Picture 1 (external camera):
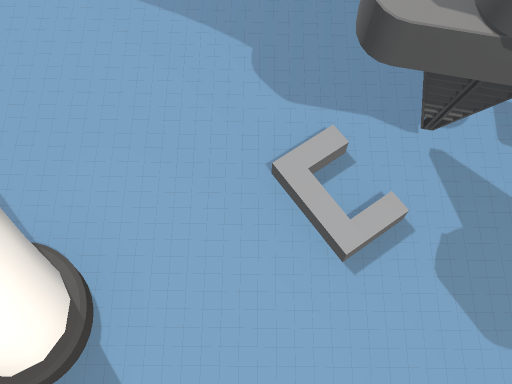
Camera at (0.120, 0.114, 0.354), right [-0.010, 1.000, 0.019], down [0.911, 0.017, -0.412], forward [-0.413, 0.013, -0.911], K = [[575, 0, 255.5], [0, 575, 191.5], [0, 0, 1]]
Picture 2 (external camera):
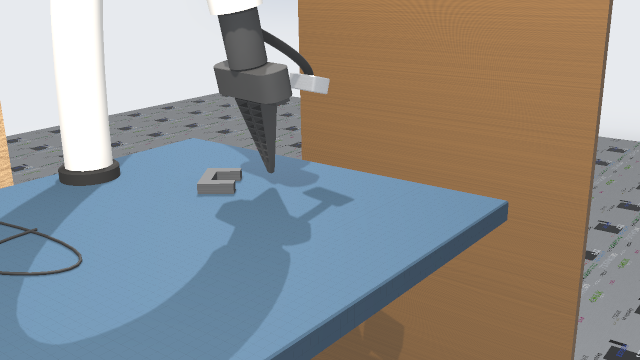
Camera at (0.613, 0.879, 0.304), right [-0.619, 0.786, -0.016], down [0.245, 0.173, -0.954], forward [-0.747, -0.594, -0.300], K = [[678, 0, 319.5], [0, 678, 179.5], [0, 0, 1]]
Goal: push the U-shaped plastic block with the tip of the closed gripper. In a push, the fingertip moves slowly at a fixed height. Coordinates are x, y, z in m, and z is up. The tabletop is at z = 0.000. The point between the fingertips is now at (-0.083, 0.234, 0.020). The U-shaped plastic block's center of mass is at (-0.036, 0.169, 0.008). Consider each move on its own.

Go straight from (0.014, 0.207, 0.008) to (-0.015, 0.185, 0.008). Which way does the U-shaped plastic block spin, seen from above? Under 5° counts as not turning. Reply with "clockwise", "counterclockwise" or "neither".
neither

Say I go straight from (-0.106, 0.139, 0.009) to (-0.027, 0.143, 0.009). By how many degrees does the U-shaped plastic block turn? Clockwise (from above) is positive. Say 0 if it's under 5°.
-31

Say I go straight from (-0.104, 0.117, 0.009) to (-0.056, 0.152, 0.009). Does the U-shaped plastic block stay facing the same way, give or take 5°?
Yes

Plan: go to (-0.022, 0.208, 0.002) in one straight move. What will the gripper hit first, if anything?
The U-shaped plastic block

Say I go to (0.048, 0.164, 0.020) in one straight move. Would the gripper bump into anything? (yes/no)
no

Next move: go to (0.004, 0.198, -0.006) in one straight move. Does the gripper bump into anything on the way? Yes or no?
Yes

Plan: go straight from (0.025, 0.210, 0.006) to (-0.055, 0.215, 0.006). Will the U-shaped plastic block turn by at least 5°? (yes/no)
yes

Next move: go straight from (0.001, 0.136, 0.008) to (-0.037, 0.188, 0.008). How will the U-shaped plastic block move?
It slides, and turns counterclockwise by about 40° (seen from above).

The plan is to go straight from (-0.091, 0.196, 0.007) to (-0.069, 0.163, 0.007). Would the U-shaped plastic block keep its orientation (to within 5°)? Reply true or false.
false
